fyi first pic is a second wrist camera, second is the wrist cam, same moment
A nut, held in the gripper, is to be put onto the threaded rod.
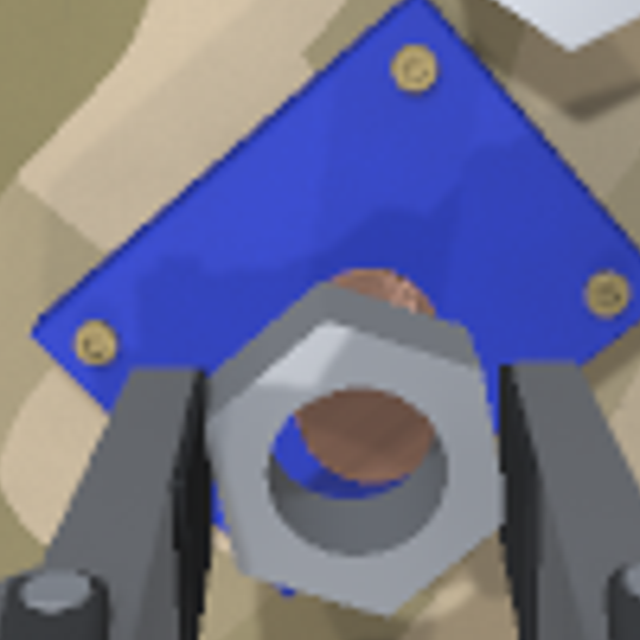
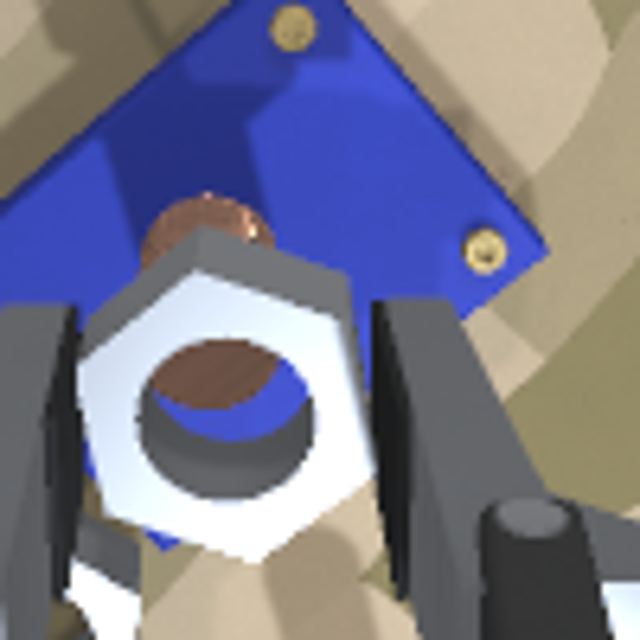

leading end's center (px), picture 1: (350, 422)
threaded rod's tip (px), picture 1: (372, 414)
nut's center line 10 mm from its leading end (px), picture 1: (355, 459)
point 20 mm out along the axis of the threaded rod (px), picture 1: (376, 493)
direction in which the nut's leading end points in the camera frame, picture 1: [-0.03, -0.33, 0.94]
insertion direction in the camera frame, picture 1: [0.01, -0.35, 0.94]
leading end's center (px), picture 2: (230, 364)
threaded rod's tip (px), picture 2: (208, 341)
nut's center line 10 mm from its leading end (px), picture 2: (227, 405)
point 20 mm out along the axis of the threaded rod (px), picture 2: (207, 420)
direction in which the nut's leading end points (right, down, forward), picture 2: [0.05, -0.37, 0.93]
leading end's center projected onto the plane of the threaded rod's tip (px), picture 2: (230, 348)
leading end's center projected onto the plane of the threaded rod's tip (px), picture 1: (350, 406)
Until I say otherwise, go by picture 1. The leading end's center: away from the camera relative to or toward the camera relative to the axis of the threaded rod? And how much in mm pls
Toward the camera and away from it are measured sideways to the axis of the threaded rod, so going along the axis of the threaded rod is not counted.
toward, 0.9 mm
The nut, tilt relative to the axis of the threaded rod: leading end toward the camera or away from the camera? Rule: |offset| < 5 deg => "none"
none
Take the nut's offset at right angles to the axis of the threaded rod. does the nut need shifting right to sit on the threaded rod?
yes
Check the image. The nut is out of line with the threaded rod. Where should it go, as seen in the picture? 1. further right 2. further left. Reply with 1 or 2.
1
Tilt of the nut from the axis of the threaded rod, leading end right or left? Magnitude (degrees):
left, 2 deg
